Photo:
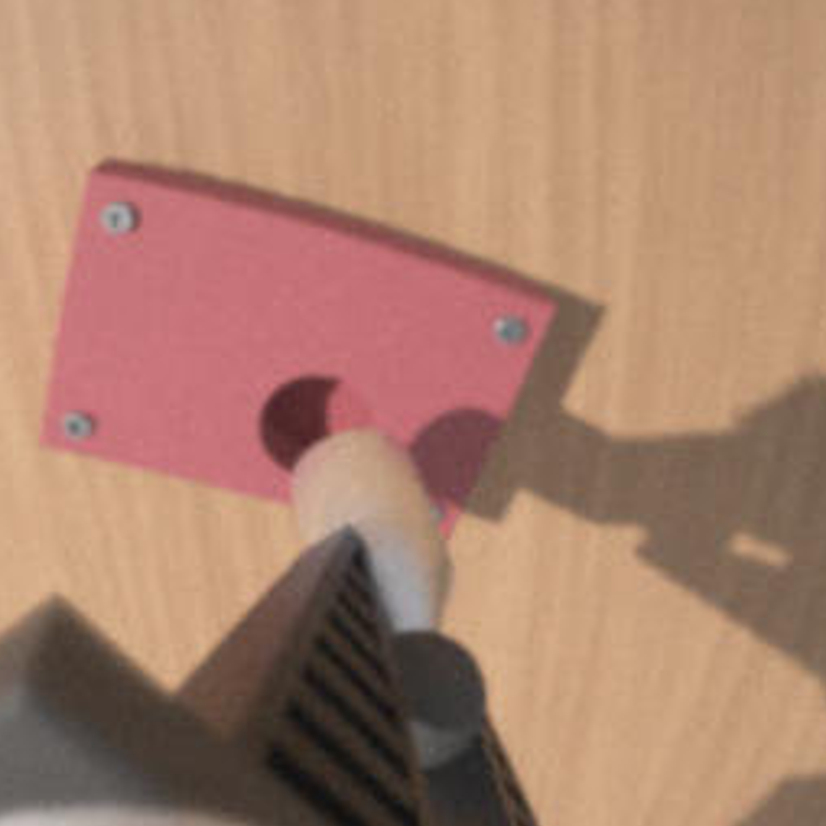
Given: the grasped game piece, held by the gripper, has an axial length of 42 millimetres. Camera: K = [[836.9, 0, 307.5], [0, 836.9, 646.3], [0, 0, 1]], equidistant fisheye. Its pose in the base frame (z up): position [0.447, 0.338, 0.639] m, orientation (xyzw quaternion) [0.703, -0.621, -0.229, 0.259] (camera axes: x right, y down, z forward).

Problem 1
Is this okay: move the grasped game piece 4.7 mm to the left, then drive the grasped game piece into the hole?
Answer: No. Swing the grasped game piece's rear end 9 deg to the left and 15 deg nearer to the camera, pivoting on its leading end. Then make that move, and slide it straight in.

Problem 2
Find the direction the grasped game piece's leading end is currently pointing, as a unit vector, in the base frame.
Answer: [0.22, 0.20, -0.95]

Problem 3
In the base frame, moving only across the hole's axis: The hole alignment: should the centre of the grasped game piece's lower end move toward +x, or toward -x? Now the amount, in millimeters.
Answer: -x, 1.3 mm

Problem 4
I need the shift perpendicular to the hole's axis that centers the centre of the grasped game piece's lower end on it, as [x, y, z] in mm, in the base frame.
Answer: [-1.3, 4.5, 0.0]

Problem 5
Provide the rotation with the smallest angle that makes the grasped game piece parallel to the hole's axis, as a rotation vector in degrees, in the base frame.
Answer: [-12, 13, 0]

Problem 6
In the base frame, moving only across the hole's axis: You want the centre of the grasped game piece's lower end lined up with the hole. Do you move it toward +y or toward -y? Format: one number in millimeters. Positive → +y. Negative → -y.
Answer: 4.5

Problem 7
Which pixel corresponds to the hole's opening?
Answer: (316, 428)

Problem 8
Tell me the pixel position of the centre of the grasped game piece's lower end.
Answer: (352, 475)

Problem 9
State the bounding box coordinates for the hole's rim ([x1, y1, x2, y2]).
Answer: [258, 374, 373, 478]

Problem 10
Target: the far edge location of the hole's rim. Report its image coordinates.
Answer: (319, 478)

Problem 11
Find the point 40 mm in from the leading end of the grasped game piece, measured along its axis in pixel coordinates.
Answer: (431, 744)

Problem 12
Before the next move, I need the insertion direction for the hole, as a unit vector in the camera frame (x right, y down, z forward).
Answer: [0.00, -0.65, 0.76]

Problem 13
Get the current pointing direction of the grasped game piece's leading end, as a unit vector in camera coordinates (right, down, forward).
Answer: [-0.17, -0.81, 0.57]

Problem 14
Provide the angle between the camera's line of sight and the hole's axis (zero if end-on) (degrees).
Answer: 25 deg

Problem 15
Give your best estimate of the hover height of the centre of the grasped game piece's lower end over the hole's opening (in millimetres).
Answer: 15.8 mm

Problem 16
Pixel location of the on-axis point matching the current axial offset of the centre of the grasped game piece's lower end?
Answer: (317, 479)

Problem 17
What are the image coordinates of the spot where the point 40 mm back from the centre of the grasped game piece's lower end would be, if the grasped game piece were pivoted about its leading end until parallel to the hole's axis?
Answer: (371, 686)

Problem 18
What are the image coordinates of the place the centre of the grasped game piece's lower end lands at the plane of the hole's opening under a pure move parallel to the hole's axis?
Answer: (347, 423)
